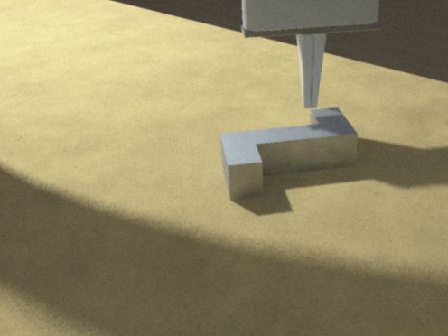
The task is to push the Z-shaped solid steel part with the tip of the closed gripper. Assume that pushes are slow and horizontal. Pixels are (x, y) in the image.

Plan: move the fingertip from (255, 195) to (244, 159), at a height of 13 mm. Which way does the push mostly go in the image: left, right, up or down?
up

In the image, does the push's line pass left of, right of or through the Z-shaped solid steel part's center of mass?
Left of it

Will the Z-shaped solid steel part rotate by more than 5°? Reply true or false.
true
